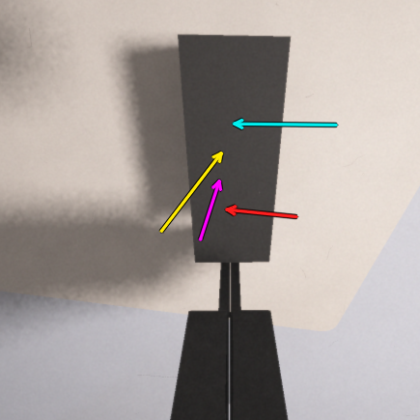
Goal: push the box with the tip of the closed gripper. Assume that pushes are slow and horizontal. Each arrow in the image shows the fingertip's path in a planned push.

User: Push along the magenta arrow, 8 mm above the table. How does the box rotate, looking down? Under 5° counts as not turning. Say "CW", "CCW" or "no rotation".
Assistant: no rotation
